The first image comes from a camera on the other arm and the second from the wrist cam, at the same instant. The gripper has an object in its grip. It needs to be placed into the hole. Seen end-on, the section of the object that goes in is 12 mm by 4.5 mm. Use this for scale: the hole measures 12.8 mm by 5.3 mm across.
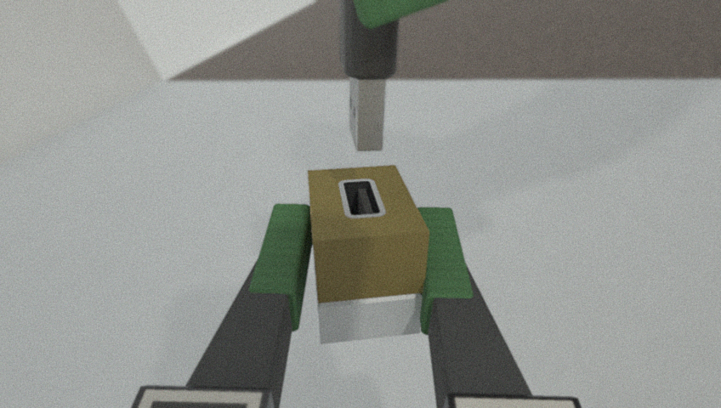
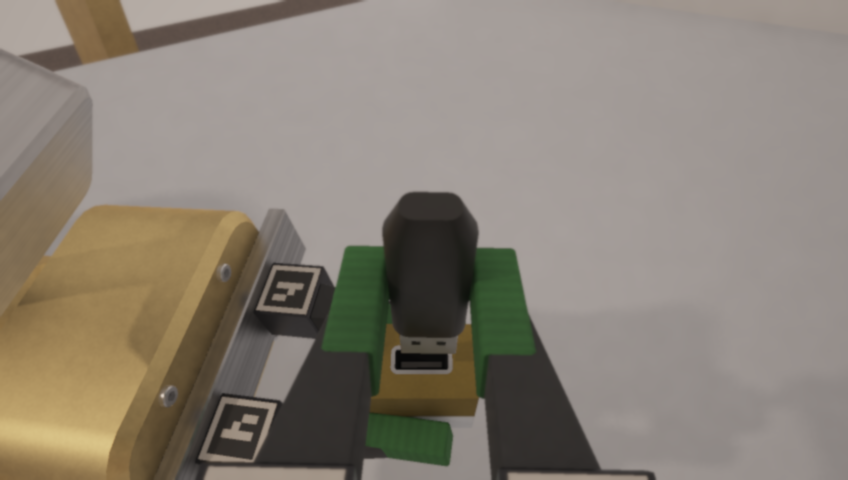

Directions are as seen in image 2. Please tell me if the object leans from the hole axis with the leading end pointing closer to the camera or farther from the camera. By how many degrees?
1° farther
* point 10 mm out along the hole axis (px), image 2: (421, 341)
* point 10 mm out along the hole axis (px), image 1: (360, 146)
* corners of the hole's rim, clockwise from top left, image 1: (342, 182), (369, 180), (381, 213), (350, 215)
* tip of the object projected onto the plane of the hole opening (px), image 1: (364, 192)

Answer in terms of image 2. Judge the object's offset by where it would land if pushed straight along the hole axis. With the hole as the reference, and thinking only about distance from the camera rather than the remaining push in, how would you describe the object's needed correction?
Further from the camera

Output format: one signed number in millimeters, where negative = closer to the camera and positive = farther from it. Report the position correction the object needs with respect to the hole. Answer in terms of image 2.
1.0
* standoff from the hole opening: 10.9 mm
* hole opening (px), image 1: (360, 197)
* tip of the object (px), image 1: (364, 138)
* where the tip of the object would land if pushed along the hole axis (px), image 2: (428, 363)
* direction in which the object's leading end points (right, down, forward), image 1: [-0.02, 0.87, 0.49]
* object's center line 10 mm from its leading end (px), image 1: (366, 81)
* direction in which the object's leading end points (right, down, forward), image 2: [0.00, 0.57, 0.82]
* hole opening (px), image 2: (421, 359)
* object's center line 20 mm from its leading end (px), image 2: (429, 301)
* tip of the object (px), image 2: (428, 344)

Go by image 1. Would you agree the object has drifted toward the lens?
No

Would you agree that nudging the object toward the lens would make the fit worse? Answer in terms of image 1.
No
